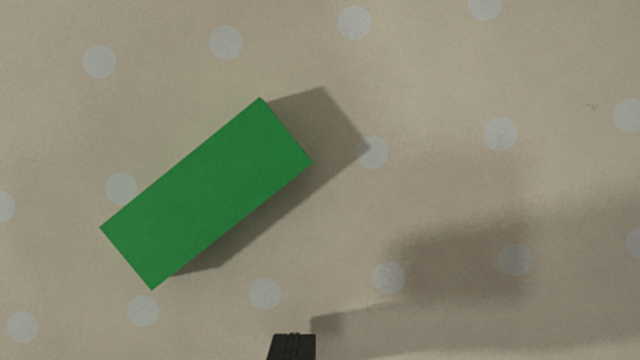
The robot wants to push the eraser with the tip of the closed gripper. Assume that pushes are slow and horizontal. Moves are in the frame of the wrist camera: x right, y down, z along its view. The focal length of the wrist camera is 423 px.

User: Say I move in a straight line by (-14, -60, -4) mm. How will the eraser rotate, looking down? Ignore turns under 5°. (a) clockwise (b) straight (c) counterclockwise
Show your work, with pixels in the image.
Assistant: The push goes from (294, 355) to (248, 162).
In the image, it goes mostly up.
The center of mass is at (210, 193).
The push's line passes right of the center of mass.
Pushing up, right of the center of mass, turns it counterclockwise.
Answer: c
